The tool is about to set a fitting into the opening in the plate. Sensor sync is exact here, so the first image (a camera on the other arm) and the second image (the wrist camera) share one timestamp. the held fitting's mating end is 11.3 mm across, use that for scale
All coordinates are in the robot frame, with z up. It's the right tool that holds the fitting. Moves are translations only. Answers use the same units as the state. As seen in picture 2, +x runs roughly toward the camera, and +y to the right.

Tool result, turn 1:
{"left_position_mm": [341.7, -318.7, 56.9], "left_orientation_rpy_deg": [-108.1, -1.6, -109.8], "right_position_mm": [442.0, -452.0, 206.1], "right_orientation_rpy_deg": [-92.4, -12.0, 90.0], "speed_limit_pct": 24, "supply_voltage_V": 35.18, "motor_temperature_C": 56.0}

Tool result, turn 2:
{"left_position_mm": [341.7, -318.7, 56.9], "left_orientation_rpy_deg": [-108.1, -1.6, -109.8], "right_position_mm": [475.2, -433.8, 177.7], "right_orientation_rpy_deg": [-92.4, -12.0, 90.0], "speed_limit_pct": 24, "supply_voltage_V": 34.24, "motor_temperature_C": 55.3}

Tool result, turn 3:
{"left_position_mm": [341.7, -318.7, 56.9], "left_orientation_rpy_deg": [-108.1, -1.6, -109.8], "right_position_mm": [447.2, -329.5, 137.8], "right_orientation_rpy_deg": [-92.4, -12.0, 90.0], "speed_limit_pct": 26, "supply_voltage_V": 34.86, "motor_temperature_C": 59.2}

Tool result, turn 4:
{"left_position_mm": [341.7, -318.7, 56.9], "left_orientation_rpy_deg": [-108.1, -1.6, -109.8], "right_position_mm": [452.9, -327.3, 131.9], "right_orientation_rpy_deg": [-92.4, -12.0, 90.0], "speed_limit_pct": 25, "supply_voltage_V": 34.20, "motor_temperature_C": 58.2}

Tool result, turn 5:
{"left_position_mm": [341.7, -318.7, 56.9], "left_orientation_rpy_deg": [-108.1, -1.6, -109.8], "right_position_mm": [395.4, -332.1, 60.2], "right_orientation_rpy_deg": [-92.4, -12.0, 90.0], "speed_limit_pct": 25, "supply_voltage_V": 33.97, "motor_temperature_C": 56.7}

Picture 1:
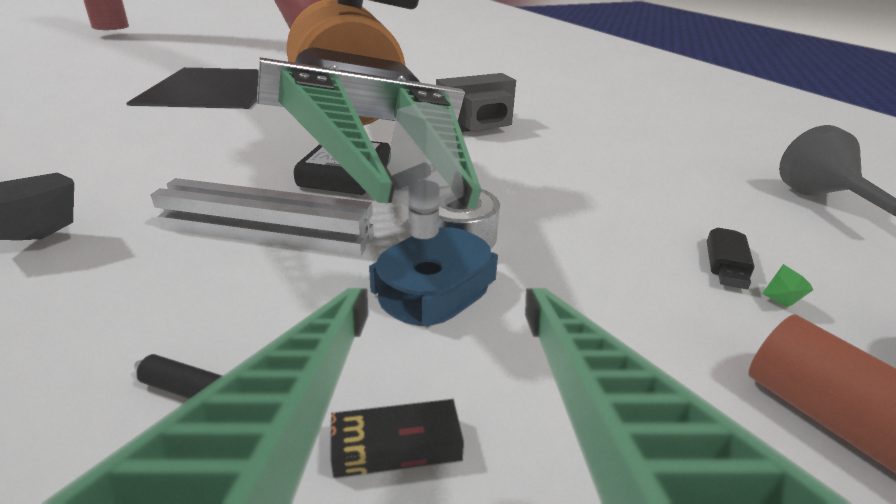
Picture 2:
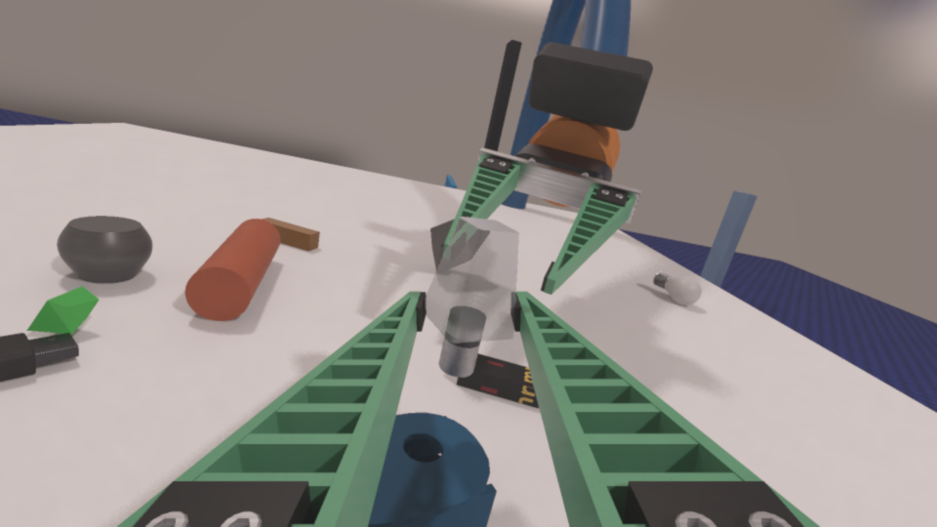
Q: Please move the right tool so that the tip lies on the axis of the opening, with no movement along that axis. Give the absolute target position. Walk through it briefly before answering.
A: Now at [395.4, -332.1, 60.2]
Move by [9.9, -5.2, 0.0]
x: 395.4 + 9.9 = 405.3
y: -332.1 - 5.2 = -337.3
z: 60.2 + 0.0 = 60.2
=> [405.3, -337.3, 60.2]
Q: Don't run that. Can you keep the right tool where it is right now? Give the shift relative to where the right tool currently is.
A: [0.0, 0.0, 0.0]
